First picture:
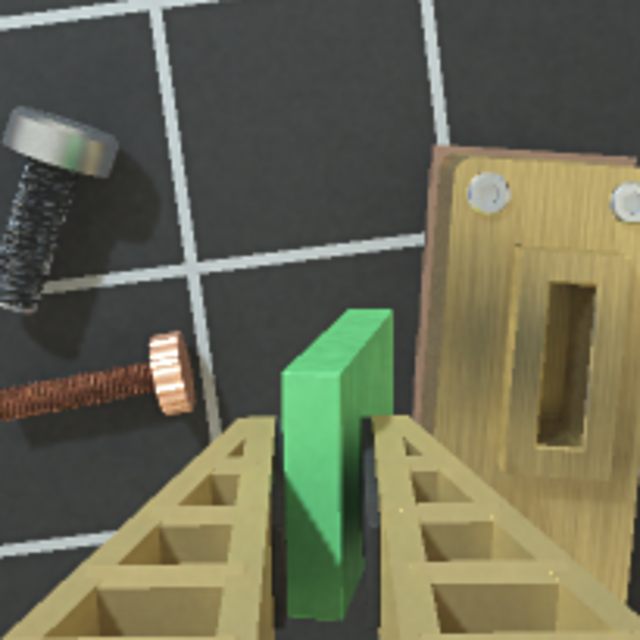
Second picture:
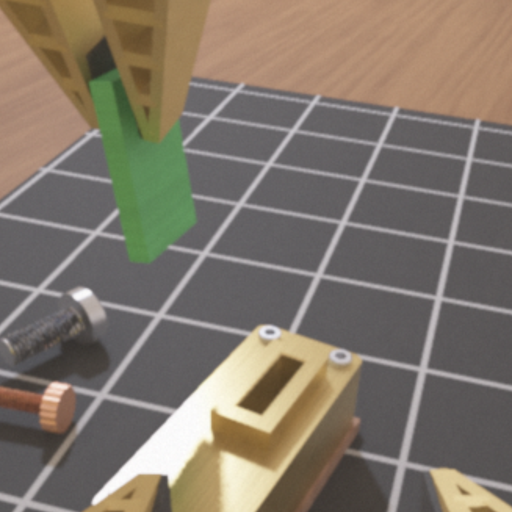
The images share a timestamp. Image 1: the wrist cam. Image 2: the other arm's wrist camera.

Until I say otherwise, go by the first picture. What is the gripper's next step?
Swing the gripped slat's tail end 10° right, pivoting on its tip. Turn it 4° clockwise, as seen from its tail end. Move the gripped slat 31.7 mm right and 1.9 mm down in the image. Then slide it straight in.
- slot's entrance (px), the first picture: [566, 366]
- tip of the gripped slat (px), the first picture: [372, 402]
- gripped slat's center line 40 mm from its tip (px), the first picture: [316, 491]
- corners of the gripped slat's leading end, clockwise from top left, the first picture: [349, 309], [393, 309], [394, 494], [351, 492]
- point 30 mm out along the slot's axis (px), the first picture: [613, 413]
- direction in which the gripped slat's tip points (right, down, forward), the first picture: [0.18, -0.10, 0.98]
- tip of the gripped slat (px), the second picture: [164, 241]
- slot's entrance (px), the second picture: [272, 382]
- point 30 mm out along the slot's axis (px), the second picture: [278, 283]
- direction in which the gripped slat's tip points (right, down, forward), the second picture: [0.10, 0.84, 0.54]
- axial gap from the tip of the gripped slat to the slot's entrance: 32.0 mm
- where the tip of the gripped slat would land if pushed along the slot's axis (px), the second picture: [168, 345]
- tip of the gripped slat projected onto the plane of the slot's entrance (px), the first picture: [362, 354]
